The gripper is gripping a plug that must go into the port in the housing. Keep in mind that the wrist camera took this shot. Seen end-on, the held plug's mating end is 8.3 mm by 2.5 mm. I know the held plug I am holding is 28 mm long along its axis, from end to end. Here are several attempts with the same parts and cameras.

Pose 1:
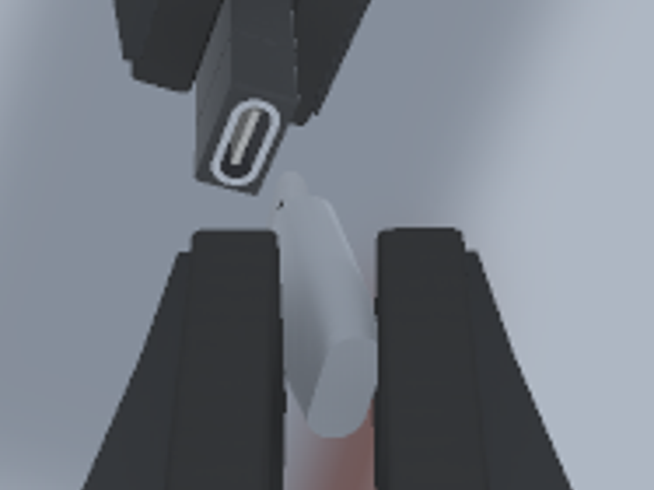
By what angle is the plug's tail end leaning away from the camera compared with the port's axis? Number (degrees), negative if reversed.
-13
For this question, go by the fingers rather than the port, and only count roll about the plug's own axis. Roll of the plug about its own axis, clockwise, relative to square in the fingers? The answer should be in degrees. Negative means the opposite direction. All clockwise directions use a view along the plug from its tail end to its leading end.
16
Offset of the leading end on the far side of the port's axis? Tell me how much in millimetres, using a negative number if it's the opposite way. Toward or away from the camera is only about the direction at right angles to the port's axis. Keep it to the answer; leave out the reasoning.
1.6
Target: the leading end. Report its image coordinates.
(282, 210)
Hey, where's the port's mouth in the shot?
(245, 143)
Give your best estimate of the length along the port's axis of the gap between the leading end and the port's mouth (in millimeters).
7.8 mm

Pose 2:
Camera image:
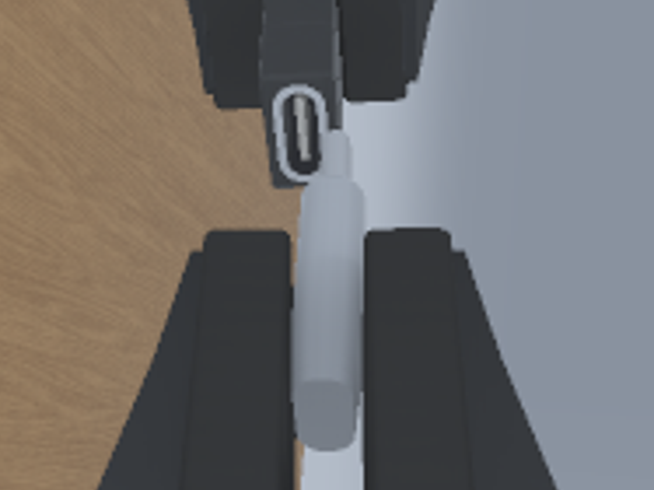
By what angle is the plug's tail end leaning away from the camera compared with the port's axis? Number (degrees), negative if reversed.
6
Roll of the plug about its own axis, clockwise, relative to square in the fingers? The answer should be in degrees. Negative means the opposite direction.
-2
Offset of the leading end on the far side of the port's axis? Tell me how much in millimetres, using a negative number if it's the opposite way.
1.8
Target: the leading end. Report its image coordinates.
(337, 163)
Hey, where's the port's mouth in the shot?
(301, 135)
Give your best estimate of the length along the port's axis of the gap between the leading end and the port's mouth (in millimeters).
1.6 mm
